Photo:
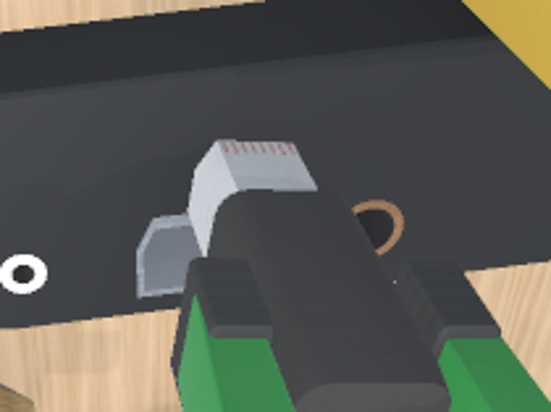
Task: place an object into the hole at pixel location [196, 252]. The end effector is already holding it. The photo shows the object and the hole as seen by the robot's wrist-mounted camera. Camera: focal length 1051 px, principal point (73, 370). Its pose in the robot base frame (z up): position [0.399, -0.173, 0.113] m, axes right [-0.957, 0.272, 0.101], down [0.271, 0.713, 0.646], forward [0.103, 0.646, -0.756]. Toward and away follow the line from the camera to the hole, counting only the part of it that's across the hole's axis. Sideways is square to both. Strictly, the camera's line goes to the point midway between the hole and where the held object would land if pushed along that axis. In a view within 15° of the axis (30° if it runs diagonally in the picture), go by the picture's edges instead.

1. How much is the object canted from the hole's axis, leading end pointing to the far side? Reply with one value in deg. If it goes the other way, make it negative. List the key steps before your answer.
Leading end at (246, 176)
50 mm back along its center line: (343, 393)
If it were straight, that would be at (343, 393)
The difference has a component of 0.0 px to the near side
At about 5.96 px/mm, that's 0.0 / 5.96 = 0.0 mm
Its tail end leans asin(0.0 / 50) = 0° that way
=> 0
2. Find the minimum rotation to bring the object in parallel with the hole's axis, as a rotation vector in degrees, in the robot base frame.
[0, 0, 0]
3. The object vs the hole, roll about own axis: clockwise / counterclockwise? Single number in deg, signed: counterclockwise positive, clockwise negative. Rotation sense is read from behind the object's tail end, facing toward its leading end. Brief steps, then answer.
Across its leading end, its midline runs from (193, 175) to (299, 178)
Matched to the hole, that would run from (192, 183) to (300, 170)
So it's rolled about 9° clockwise
=> -9
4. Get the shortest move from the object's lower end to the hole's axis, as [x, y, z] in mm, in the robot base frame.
[10.2, 11.2, 0.0]
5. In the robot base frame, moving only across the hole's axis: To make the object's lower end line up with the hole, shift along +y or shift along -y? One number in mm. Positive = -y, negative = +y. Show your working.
Move right ≈ -11.5 mm, along [-0.99, -0.12, 0.00]
Move to the far side ≈ 9.8 mm, along [-0.12, 0.99, 0.00]
y: -11.5 × -0.12 + 9.8 × 0.99 = 11.1 mm
=> -11.1
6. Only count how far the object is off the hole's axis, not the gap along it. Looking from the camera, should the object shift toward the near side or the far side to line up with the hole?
Far side
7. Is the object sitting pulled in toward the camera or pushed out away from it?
Pulled in toward the camera, 9.8 mm.
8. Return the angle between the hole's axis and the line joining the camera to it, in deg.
36°
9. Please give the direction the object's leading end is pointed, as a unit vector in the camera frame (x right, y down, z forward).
[-0.10, -0.65, 0.76]
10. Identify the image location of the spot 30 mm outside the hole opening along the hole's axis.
(237, 373)
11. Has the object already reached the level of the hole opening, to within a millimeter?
Yes
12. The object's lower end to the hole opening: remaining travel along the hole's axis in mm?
0.1 mm
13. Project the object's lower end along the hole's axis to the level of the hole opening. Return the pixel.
(246, 176)
